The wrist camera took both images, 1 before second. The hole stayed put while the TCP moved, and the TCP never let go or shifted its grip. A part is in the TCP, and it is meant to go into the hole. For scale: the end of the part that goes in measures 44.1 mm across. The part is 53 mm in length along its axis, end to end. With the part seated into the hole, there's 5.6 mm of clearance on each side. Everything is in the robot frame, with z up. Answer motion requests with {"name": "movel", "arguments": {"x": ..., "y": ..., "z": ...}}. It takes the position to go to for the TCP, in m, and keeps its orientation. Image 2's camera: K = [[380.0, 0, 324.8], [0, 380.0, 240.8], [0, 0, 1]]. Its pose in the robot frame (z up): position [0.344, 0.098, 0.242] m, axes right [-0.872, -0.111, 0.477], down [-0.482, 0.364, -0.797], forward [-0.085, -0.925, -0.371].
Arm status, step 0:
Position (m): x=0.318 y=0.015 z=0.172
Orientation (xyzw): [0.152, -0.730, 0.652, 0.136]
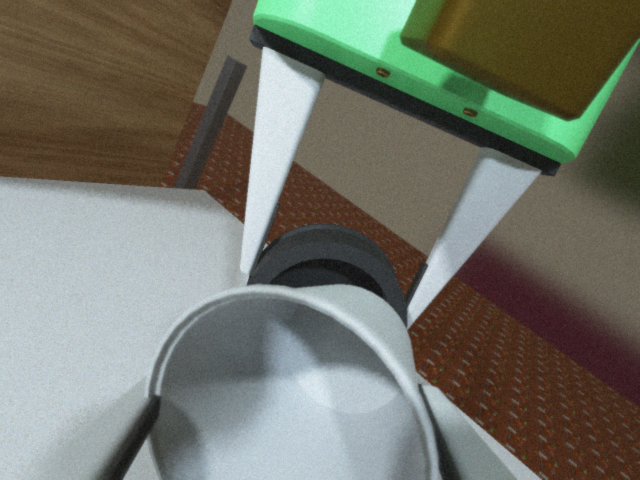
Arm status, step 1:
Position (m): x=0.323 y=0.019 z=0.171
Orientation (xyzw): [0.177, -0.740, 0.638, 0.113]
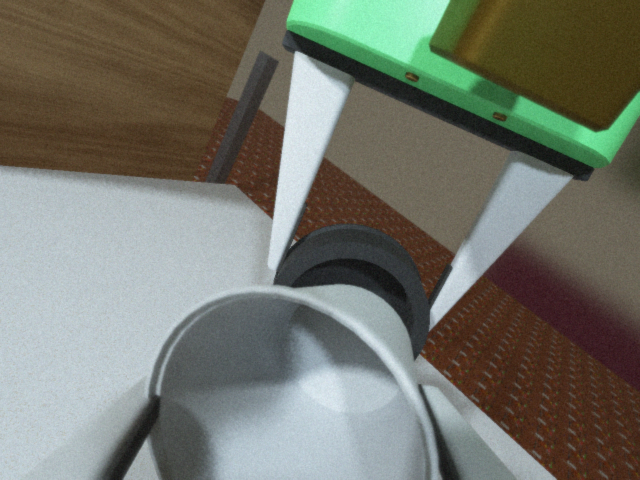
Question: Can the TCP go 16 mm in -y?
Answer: {"name": "movel", "arguments": {"x": 0.323, "y": 0.003, "z": 0.171}}
